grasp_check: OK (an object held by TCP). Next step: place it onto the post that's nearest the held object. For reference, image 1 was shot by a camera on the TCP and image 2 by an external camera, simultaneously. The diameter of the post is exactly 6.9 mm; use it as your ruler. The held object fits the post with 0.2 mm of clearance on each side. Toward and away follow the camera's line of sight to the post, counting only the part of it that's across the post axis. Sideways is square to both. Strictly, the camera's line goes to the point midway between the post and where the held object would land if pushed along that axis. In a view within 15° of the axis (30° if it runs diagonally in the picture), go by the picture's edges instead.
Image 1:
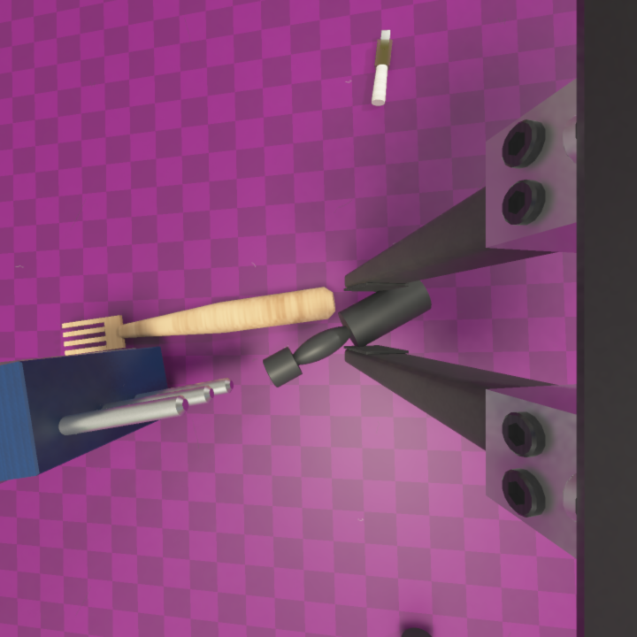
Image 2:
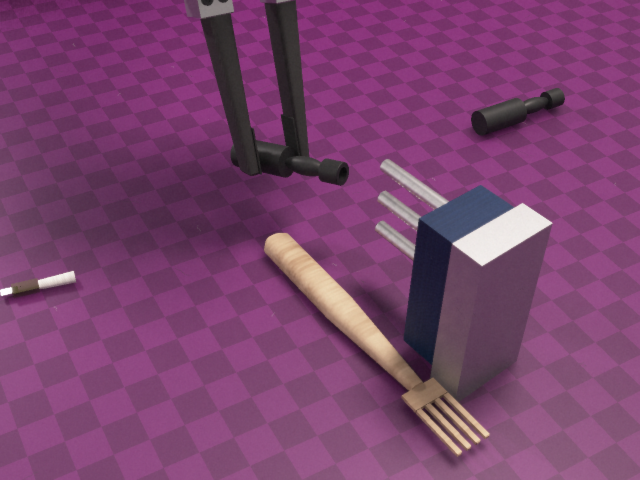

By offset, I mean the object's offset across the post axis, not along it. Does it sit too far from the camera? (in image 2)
No.
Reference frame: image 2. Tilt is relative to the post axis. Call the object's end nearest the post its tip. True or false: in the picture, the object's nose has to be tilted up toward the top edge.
False
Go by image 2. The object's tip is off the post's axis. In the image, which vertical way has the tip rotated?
Up
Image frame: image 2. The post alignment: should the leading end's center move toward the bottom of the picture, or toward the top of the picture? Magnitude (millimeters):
2.8 mm up
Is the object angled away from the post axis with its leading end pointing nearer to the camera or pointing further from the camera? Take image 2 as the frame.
further
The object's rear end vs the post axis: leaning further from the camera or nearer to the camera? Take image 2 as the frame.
nearer
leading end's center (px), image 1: (269, 373)
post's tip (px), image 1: (211, 393)
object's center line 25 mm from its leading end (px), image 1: (326, 342)
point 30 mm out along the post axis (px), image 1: (284, 380)
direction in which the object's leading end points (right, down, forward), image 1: [-0.88, 0.47, -0.07]
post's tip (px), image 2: (380, 195)
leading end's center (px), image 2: (342, 173)
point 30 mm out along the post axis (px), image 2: (341, 165)
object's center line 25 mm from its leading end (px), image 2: (302, 165)
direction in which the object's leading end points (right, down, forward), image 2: [0.82, 0.21, -0.53]
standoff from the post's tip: 24.7 mm
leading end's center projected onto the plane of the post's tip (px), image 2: (375, 198)
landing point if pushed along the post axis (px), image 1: (210, 384)
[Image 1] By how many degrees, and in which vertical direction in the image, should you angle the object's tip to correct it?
19° up
